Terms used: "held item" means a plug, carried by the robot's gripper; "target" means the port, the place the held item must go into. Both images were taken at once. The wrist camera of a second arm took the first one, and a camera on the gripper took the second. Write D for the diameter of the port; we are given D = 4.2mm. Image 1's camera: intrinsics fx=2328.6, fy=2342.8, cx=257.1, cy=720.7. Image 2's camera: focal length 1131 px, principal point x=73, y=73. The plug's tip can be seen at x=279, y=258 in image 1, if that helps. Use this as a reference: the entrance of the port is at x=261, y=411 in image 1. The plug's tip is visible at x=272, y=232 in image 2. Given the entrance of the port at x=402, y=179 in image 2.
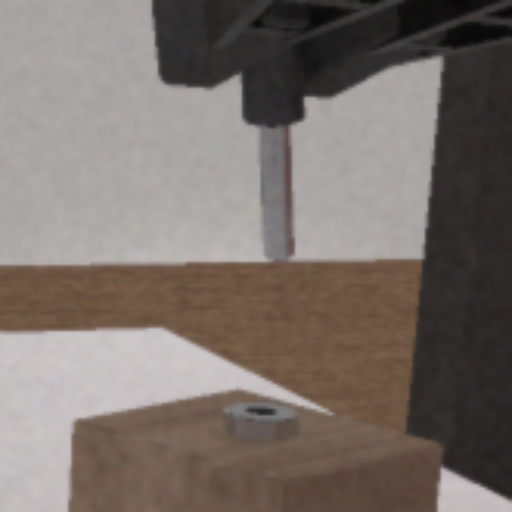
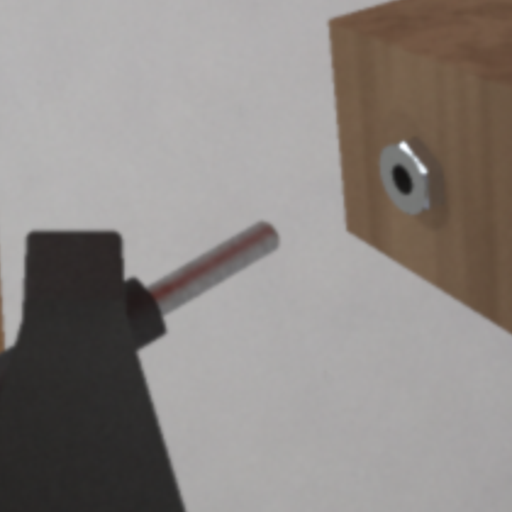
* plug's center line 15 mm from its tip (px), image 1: x=274, y=142
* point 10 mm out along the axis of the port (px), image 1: x=267, y=335
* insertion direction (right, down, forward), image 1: [-0.07, 0.93, 0.36]
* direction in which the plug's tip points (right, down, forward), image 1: [0.04, 0.87, 0.50]
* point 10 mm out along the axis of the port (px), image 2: x=337, y=202
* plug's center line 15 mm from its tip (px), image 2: x=169, y=292
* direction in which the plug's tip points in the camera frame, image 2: [0.86, -0.44, 0.26]
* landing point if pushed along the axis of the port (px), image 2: x=408, y=183
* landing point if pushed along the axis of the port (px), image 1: x=267, y=413

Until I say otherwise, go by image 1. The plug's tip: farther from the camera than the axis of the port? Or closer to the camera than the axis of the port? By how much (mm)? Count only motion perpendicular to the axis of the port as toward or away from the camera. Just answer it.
1 mm closer

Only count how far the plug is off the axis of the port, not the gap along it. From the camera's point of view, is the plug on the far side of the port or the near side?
The near side

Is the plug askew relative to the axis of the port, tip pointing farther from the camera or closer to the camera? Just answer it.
farther

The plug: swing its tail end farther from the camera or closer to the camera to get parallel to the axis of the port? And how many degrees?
9 deg farther

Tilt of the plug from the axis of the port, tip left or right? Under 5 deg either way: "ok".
right

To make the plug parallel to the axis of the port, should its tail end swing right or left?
right

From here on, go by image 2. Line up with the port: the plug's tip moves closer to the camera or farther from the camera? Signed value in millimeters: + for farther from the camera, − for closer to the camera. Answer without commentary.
1

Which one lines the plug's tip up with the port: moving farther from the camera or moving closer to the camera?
farther
